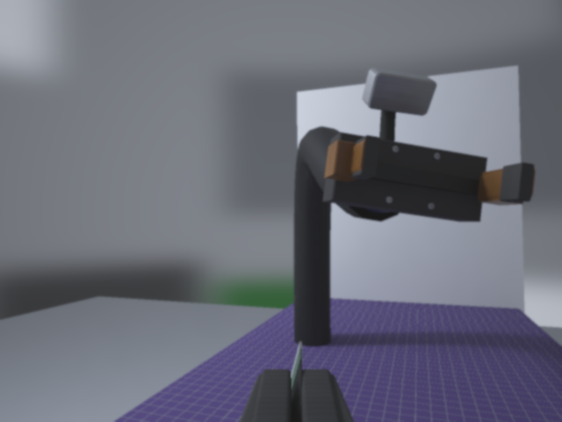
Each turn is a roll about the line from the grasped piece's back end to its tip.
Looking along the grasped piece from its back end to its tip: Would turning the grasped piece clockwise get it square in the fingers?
No
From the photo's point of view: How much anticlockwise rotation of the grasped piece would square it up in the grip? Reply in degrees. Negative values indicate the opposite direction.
14.5
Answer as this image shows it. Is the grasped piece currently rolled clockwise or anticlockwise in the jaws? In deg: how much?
Clockwise, 14.5 degrees
